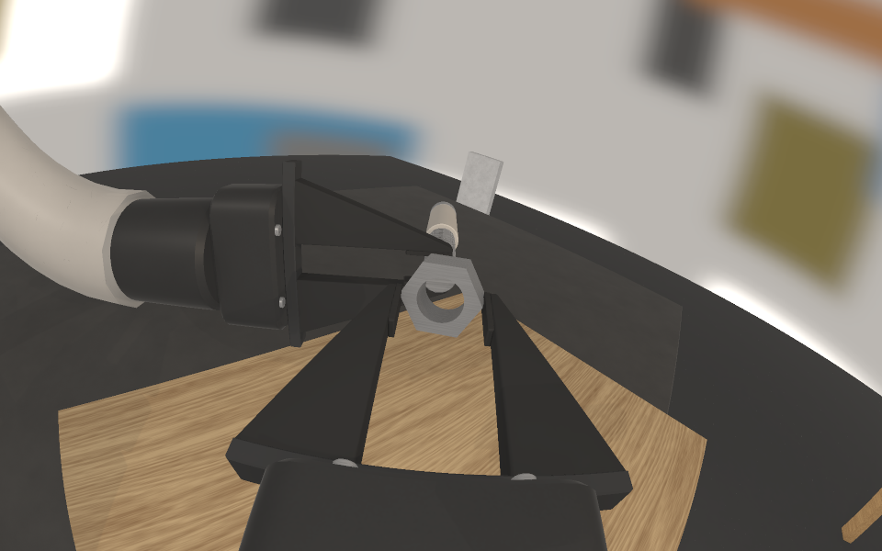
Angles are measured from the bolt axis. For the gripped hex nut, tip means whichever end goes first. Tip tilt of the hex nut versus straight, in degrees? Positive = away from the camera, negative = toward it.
+5°
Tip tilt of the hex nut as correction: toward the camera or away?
As correction, the tip should be tilted 5° toward the camera.
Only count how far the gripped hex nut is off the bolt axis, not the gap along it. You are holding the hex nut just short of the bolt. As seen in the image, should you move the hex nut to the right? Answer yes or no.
No
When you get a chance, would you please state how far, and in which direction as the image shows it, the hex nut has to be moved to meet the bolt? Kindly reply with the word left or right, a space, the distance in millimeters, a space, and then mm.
left 3.4 mm
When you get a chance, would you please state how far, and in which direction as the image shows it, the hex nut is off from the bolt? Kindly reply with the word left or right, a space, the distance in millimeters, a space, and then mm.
right 3.4 mm
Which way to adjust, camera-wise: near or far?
Far.
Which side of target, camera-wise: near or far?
Near.
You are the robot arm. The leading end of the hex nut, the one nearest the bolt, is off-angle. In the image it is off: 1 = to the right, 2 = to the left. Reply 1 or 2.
1
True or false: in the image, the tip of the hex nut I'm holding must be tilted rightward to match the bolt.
False
